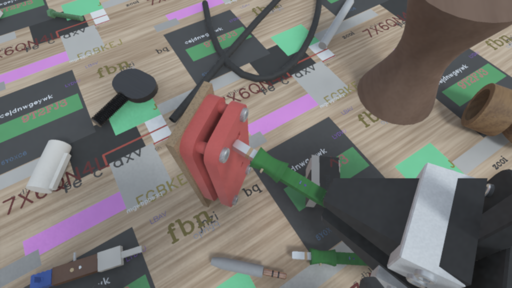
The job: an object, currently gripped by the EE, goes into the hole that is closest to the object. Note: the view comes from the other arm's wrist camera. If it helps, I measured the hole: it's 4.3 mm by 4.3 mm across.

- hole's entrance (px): (238, 136)
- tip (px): (234, 143)
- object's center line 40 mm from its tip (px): (311, 190)
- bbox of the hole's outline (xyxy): [236, 130, 240, 142]
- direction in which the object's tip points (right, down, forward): [-0.85, -0.51, 0.08]
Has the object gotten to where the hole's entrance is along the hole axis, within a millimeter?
yes
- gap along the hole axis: 0.0007 m
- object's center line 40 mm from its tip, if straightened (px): (320, 173)
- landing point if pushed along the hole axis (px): (232, 143)
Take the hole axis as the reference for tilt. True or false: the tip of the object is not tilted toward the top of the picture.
False
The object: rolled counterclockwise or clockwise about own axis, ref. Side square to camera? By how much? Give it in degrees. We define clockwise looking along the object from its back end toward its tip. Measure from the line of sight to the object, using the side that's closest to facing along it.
Hard to tell from this view: somewhere between 51° clockwise and 2° counterclockwise. I'd look again from closer, or from another side.
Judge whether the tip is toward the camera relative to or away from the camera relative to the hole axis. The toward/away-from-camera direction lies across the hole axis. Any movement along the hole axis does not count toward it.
toward
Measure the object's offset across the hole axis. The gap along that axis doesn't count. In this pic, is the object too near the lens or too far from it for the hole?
Too near
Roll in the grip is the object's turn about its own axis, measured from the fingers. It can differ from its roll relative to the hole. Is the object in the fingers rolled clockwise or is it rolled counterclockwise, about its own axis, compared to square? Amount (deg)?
Unclear from this view: probably between 16° clockwise and 37° counterclockwise. A closer look or another angle would help.
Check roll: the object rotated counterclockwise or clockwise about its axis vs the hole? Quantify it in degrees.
Can't tell exactly from this view: somewhere between 31° clockwise and 21° counterclockwise. I'd look again from closer, or from another side.
